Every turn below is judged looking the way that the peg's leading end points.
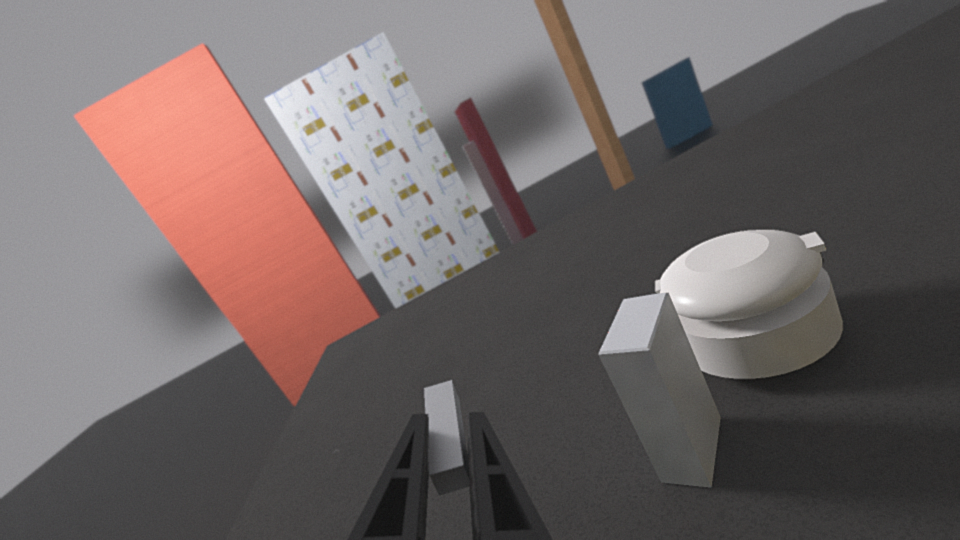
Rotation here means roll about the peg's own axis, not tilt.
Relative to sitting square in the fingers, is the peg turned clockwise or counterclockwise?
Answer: counterclockwise
